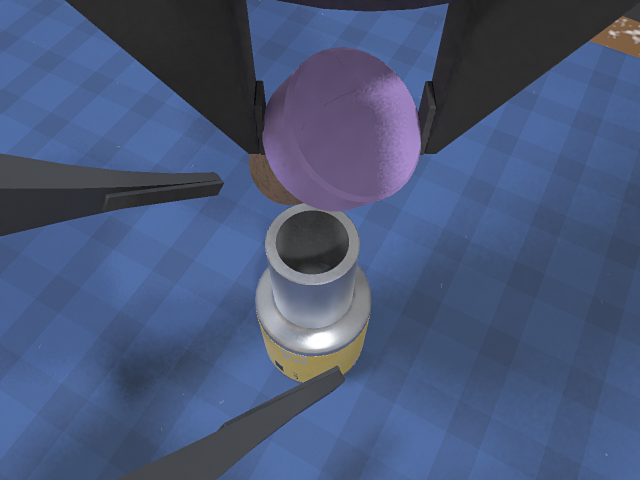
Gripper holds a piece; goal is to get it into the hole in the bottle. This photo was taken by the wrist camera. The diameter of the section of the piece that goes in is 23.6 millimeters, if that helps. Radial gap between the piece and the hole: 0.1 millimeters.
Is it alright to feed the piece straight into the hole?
Not yet. Swing the piece's tail end 25 degrees left and 24 degrees farther from the camera, pivoting on its bottom. Move the piece 6.4 mm right and 4.9 mm closer to the camera. Then slide it straight in.
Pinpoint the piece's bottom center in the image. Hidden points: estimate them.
(286, 166)
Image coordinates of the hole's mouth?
(312, 241)
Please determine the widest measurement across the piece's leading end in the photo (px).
79
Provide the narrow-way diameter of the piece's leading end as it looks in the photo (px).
70
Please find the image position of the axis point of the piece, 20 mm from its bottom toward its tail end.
(319, 146)
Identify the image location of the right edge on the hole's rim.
(349, 239)
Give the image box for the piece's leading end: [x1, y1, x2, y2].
[249, 128, 321, 205]
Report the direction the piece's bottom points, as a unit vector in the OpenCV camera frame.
[-0.45, 0.12, 0.88]
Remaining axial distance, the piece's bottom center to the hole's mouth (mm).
33.7 mm
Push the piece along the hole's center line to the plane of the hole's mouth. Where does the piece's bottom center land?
(292, 229)
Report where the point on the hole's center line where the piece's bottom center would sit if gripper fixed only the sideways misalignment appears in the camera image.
(311, 179)
